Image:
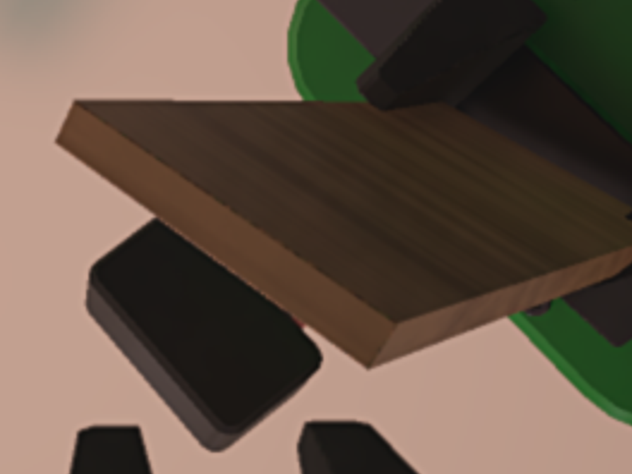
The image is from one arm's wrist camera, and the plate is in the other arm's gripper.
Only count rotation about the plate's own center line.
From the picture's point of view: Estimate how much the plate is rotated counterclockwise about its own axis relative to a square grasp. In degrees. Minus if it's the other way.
16
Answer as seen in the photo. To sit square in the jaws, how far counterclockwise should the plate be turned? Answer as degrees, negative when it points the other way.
-16
